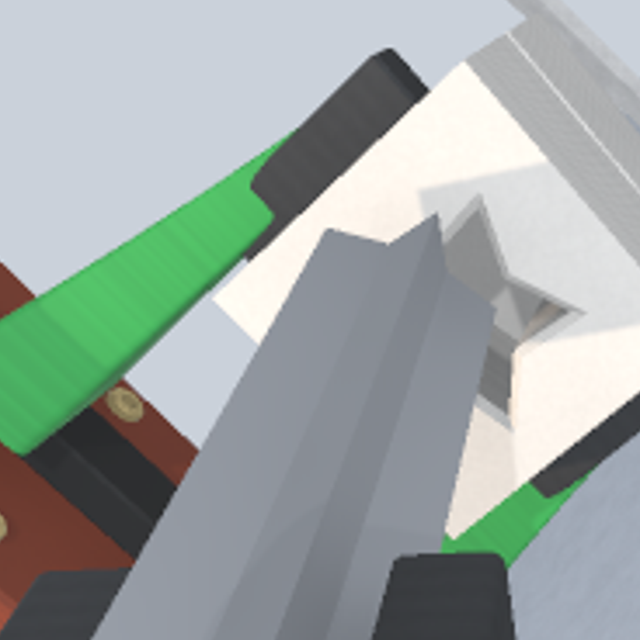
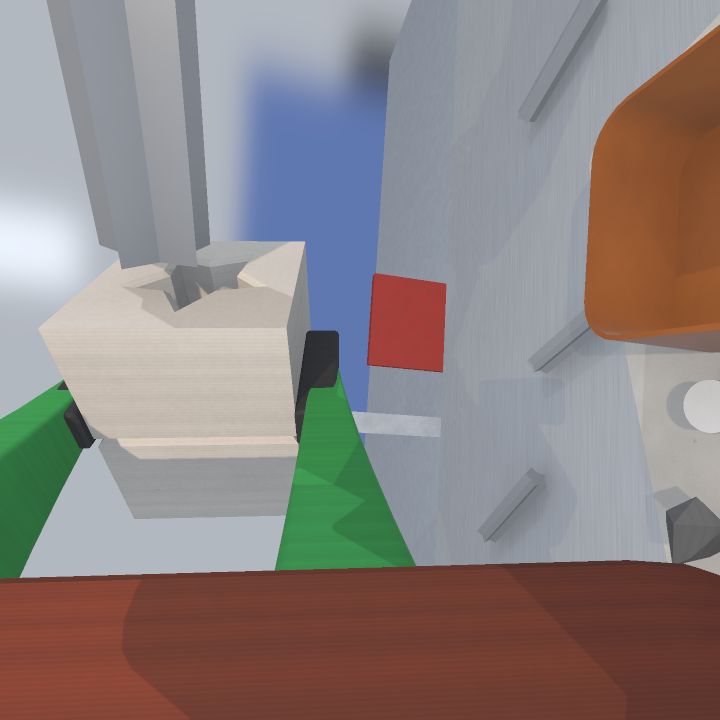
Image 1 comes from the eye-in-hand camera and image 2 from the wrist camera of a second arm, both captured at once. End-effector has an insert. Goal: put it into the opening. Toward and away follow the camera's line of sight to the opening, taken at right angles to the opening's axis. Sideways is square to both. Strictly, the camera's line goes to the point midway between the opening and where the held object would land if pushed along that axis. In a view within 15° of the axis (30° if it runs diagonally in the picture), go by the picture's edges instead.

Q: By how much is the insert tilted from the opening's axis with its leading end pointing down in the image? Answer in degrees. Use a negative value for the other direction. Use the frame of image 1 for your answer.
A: -5
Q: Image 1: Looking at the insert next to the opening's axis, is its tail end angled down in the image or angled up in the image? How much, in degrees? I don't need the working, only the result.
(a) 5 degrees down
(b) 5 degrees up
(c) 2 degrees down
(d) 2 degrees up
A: a
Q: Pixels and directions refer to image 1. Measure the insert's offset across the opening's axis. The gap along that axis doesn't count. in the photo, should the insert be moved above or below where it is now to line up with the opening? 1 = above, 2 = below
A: 2
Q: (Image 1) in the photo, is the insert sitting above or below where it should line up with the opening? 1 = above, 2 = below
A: 1
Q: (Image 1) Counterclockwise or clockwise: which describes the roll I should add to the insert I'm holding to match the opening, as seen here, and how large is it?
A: Counterclockwise, 14°.
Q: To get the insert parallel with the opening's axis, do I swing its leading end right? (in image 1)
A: Yes
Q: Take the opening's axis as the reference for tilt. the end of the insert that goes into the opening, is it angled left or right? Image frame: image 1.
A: left
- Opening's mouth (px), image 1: (458, 319)
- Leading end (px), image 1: (402, 293)
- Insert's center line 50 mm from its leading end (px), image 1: (302, 550)
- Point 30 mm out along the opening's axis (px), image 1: (385, 421)
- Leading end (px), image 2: (158, 250)
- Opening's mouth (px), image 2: (199, 275)
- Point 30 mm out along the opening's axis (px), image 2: (154, 72)
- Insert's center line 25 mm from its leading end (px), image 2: (134, 75)
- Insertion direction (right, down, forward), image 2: [-0.02, 0.81, 0.58]
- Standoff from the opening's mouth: 4.9 mm
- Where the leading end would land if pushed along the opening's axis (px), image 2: (165, 277)
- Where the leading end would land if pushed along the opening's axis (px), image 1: (413, 280)
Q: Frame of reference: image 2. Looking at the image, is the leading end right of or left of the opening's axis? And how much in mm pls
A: Left, 5.5 mm
